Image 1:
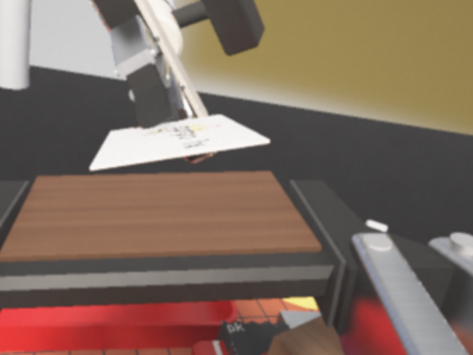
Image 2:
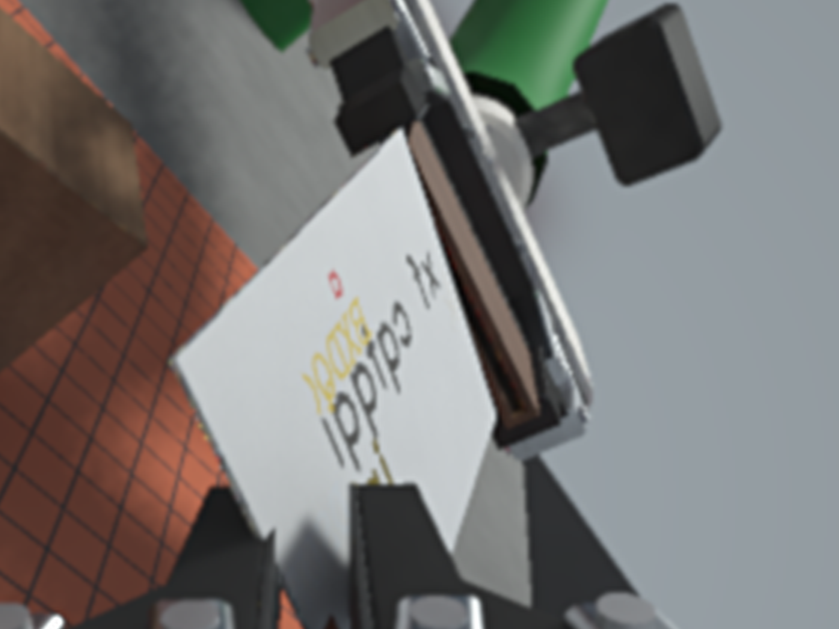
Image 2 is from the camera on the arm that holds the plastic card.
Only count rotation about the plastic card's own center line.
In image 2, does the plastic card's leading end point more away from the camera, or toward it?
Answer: Away

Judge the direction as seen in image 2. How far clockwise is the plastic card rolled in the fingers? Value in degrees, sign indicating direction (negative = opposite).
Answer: -22

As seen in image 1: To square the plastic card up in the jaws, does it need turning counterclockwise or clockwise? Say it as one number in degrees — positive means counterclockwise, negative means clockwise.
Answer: 22

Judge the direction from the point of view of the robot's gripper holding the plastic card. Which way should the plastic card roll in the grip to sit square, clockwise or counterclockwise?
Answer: Clockwise
